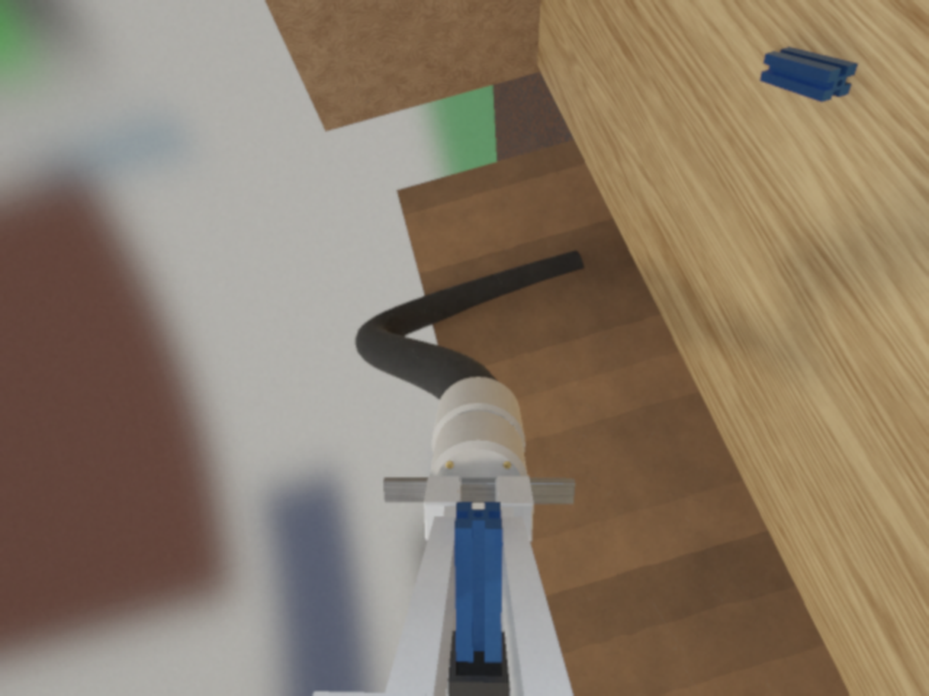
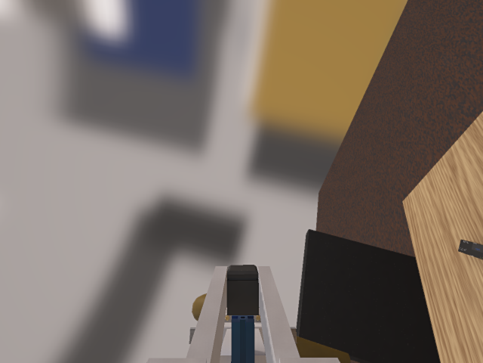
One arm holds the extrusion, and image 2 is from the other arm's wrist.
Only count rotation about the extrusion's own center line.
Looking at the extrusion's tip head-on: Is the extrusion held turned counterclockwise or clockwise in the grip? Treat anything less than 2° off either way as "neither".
neither
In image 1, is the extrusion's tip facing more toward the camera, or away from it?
away
